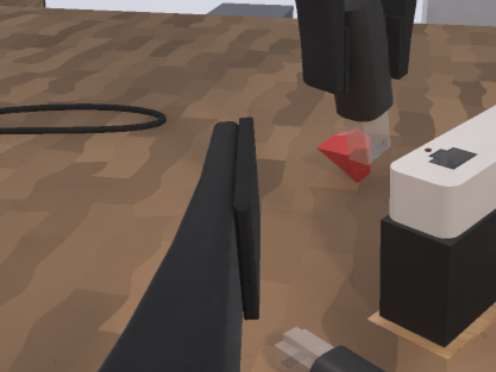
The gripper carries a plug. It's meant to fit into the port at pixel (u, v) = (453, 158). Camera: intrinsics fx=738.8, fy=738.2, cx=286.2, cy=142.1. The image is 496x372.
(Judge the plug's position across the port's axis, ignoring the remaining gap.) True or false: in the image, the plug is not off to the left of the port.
False
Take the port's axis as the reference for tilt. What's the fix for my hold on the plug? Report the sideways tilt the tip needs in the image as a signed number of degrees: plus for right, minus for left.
-5°
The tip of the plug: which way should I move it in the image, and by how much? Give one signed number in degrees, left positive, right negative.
5°
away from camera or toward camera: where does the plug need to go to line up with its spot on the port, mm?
away from camera, 5.4 mm
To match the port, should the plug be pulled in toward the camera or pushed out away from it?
Pushed out
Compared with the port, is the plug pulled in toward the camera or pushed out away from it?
Pulled in
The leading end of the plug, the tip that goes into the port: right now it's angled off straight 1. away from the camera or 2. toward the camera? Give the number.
1
